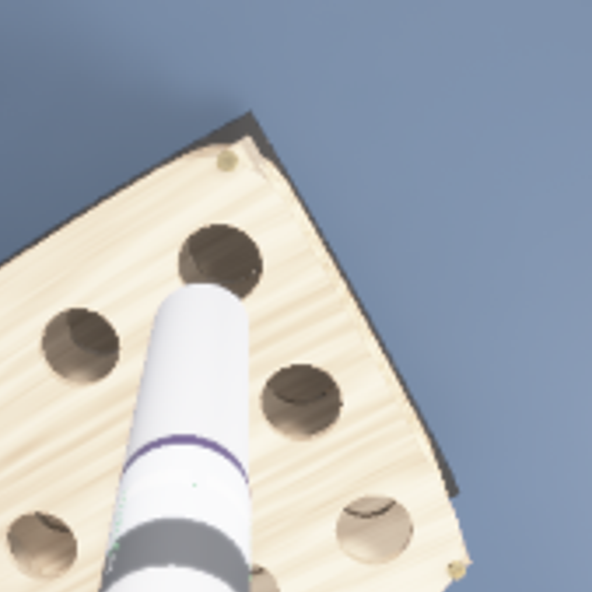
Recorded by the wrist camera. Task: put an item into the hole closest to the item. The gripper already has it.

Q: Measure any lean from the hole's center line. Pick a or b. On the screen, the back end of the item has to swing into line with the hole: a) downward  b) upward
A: b
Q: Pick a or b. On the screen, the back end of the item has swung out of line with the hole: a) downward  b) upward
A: a
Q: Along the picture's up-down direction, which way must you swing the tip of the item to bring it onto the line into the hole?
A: Downward
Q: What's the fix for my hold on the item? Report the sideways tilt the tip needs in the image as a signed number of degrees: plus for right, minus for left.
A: 2°
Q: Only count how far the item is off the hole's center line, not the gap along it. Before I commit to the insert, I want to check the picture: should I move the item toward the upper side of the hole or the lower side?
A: Move it toward the upper side in the picture.
